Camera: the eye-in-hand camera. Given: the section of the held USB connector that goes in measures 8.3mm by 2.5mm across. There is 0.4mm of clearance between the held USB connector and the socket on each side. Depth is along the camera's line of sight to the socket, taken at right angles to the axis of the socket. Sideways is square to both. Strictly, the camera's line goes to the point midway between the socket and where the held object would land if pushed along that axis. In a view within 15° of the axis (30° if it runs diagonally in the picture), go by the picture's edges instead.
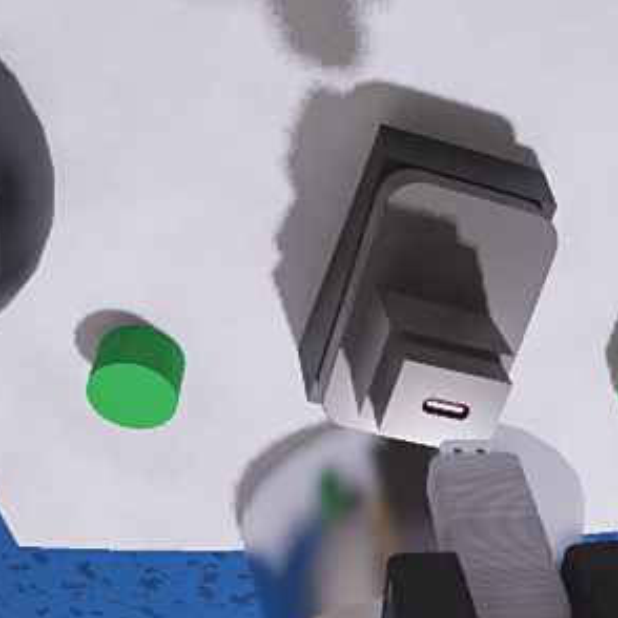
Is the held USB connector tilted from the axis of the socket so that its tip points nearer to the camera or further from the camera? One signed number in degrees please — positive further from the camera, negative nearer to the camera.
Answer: -4
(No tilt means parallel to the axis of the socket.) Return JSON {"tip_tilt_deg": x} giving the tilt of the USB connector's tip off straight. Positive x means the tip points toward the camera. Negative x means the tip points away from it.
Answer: {"tip_tilt_deg": 4}
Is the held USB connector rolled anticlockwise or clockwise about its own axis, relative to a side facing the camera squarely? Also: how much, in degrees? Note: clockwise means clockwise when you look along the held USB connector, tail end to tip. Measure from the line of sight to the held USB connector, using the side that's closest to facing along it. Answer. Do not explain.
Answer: Clockwise, 21°
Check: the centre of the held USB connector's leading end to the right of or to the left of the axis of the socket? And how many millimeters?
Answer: Right, 1 mm
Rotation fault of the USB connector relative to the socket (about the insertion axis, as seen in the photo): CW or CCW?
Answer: CCW
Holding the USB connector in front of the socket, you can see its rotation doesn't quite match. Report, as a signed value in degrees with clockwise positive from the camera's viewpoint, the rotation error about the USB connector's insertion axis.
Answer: -14 degrees
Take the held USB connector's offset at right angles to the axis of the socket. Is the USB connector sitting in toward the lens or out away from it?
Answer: in
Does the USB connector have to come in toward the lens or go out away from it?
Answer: out
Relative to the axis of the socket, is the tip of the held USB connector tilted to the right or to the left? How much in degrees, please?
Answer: Right, 3°
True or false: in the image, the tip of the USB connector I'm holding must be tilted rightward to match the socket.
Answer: False
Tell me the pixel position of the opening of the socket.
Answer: (446, 409)
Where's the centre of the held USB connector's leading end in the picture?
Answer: (464, 444)
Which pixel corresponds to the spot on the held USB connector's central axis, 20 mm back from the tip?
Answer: (488, 529)
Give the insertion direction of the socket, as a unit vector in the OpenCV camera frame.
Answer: [0.00, -0.37, 0.93]
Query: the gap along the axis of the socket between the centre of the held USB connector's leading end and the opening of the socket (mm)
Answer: 14 mm
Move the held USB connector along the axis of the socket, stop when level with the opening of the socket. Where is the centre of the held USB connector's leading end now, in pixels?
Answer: (447, 402)
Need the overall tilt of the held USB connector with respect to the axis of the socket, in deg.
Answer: 5°
